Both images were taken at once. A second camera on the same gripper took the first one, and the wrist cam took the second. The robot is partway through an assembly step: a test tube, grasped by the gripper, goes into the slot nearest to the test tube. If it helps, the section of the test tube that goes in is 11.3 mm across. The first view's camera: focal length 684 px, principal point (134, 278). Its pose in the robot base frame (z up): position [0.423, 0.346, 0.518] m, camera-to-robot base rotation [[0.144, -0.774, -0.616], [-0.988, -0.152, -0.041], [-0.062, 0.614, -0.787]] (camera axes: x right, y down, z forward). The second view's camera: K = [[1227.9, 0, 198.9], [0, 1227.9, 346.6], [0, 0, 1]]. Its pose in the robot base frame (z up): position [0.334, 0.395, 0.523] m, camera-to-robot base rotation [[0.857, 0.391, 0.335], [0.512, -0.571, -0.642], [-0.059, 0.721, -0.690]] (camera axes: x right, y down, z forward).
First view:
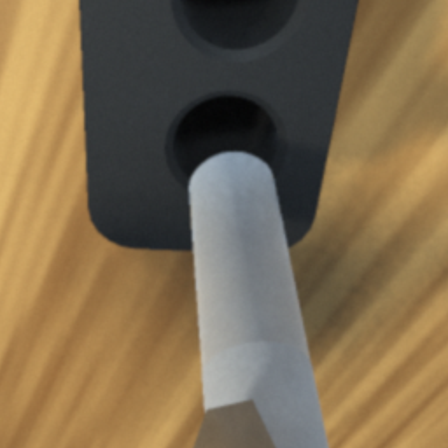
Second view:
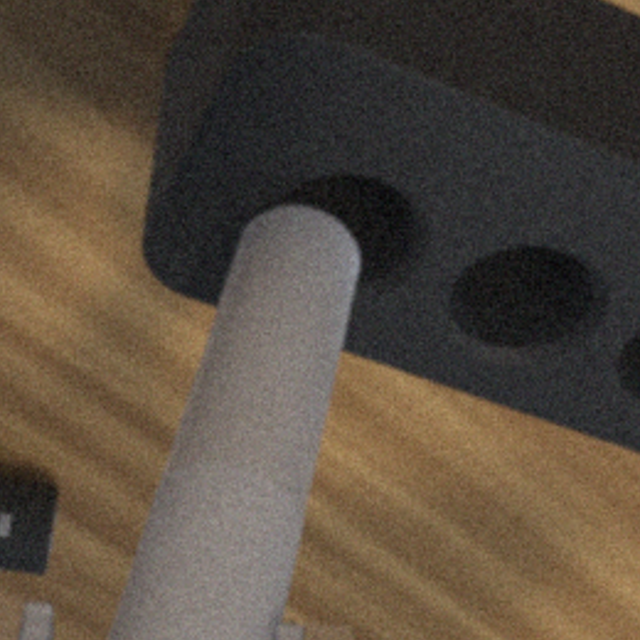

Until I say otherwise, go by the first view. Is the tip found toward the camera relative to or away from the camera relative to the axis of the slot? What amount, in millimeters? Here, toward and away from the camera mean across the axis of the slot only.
Away, 4.0 mm

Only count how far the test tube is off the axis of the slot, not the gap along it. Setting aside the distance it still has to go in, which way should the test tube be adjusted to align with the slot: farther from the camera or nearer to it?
Nearer

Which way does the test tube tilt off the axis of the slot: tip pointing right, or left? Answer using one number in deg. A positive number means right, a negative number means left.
-1.5

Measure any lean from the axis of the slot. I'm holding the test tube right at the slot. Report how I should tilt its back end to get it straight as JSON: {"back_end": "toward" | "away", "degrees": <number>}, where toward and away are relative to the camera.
{"back_end": "toward", "degrees": 9.9}

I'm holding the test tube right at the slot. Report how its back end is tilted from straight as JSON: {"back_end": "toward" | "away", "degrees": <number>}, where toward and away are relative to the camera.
{"back_end": "away", "degrees": 9.9}
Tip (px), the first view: (230, 182)
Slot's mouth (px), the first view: (225, 148)
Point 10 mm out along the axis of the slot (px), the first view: (229, 186)
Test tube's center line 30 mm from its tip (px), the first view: (255, 363)
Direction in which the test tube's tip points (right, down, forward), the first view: [0.01, -0.74, 0.68]
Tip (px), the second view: (300, 248)
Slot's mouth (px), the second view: (341, 240)
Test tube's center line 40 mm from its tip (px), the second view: (202, 606)
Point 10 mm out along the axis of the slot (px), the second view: (344, 314)
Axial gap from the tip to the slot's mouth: 2.2 mm
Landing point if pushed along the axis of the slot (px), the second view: (300, 233)
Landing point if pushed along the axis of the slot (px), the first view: (229, 174)

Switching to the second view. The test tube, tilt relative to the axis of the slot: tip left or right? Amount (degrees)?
Right, 9.9°

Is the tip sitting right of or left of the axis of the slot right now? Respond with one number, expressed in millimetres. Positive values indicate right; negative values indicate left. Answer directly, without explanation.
-3.9
